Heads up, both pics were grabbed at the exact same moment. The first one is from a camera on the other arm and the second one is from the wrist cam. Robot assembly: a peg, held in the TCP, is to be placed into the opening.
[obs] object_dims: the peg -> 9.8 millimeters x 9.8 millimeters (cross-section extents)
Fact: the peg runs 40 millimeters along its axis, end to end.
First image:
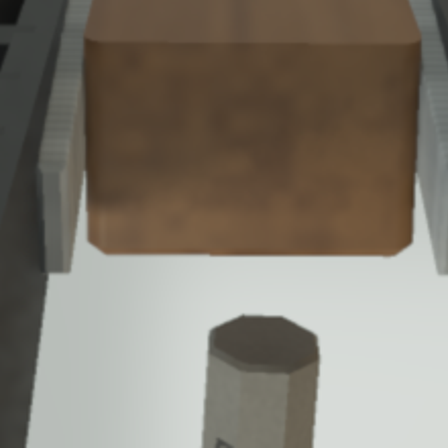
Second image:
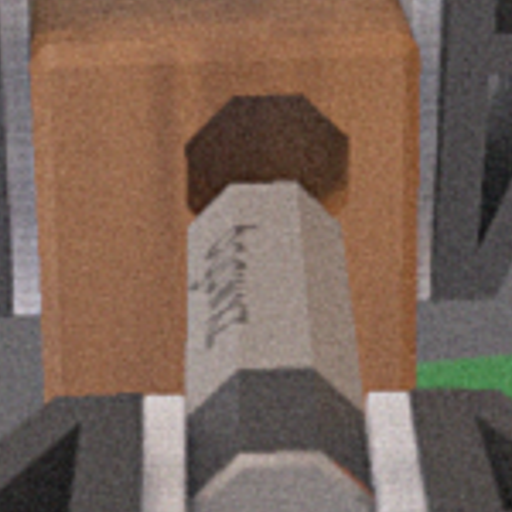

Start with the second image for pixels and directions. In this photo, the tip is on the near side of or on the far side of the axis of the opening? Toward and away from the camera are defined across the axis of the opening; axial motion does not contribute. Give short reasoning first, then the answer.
The second image: tip at (264, 252), opening at (267, 173)
The first image: tip at (264, 339), opening at (279, 214)
Let g be the gap along the axis, d the offset away from the second image's camera, and s the offset to the right in the second image
s ≈ -1.3 mm
In the second image it looks 4.9 mm out along the axis: 0.35 g + 0.94 d + 0.01 s = 4.9
In the first image it looks 10.9 mm out along the axis: 0.91 g - 0.41 d + 0.06 s = 10.9
Solving: g = 12.3 mm, d = 0.6 mm
=> far side
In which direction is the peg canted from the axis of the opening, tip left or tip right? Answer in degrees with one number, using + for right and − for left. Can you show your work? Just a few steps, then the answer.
Tip at (264, 252)
30 mm back along its center line: (276, 455)
If it were straight, that would be at (304, 455)
The difference has a component of 27.6 px left
At about 18.32 px/mm, that's 27.6 / 18.32 = 1.5 mm
Its back end leans asin(1.5 / 30) = 3° that way, so its tip points right
=> 3
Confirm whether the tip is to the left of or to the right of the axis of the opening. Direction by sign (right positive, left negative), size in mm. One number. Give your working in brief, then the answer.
Tip at (264, 252), opening at (267, 173)
Gap along the axis ≈ 12.3 mm
Pushed straight in, it lands at (251, 185)
Its miss has a component of 18.5 px left
Scale that way ≈ 14.63 px/mm
Offset = 18.5 / 14.63 = 1.3 mm
=> -1.3
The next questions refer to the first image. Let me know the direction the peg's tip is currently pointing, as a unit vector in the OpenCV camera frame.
[0.06, -0.97, -0.25]
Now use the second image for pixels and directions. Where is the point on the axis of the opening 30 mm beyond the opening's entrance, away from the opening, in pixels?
(305, 349)
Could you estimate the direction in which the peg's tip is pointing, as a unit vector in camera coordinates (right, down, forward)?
[-0.01, -0.42, 0.91]
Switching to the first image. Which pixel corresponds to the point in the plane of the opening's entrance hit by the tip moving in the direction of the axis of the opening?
(266, 209)
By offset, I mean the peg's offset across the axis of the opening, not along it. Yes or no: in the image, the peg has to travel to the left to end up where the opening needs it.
No
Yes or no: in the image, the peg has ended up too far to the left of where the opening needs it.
Yes
